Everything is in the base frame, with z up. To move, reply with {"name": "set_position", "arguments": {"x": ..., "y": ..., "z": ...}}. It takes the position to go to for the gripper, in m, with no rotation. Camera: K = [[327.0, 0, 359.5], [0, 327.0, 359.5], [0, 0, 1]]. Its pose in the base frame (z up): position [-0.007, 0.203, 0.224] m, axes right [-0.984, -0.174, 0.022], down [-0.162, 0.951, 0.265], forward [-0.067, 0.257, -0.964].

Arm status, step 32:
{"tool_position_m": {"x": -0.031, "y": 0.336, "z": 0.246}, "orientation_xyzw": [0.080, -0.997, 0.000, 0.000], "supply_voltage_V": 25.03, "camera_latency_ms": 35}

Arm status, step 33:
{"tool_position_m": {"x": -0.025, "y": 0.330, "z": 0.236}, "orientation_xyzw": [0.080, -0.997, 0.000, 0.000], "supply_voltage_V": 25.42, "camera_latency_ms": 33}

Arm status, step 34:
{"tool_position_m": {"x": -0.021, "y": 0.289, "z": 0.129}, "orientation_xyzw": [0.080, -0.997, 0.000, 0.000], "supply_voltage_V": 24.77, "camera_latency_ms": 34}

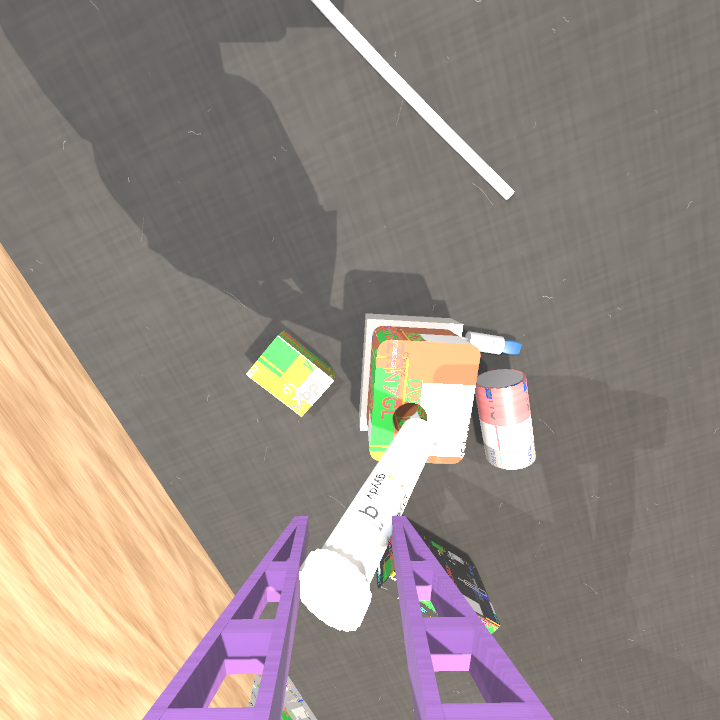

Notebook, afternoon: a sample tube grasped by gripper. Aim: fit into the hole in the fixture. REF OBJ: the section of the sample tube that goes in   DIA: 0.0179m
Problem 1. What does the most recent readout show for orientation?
[0.080, -0.997, 0.000, 0.000]
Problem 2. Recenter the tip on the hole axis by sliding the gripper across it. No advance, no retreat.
{"name": "set_position", "arguments": {"x": -0.016, "y": 0.285, "z": 0.129}}
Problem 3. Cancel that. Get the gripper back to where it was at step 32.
{"name": "set_position", "arguments": {"x": -0.031, "y": 0.336, "z": 0.246}}
